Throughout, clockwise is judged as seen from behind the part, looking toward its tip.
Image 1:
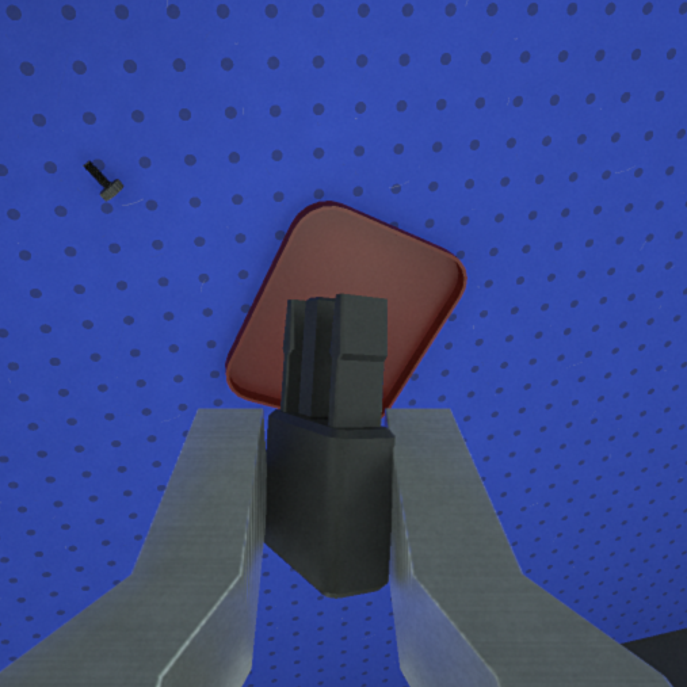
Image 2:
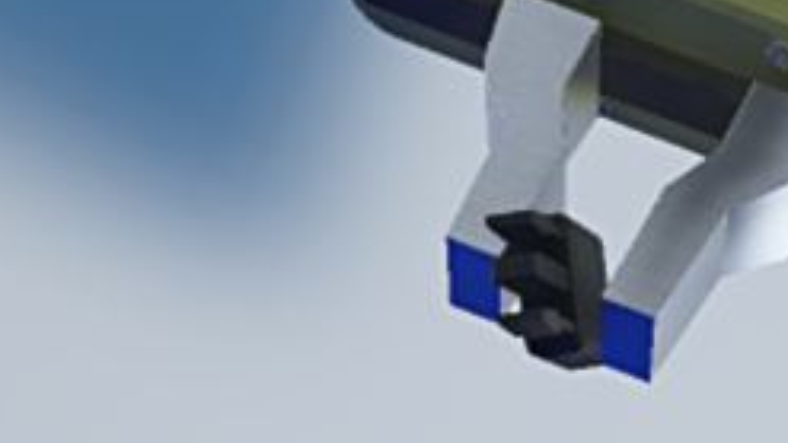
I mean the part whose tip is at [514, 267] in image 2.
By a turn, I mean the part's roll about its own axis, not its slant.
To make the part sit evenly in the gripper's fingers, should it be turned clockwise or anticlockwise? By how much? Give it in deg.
Anticlockwise, 28 degrees
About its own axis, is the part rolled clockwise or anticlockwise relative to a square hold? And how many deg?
Clockwise, 28 degrees
